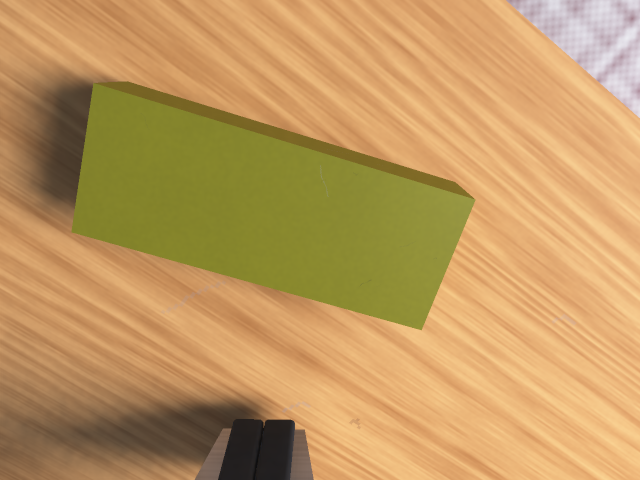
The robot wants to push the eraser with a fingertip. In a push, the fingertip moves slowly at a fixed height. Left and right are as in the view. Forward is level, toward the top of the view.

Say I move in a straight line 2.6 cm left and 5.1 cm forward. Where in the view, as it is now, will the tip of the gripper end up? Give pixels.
(65, 157)

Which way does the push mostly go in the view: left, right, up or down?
up

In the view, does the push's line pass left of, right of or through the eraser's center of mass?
Left of it

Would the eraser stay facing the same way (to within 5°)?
No
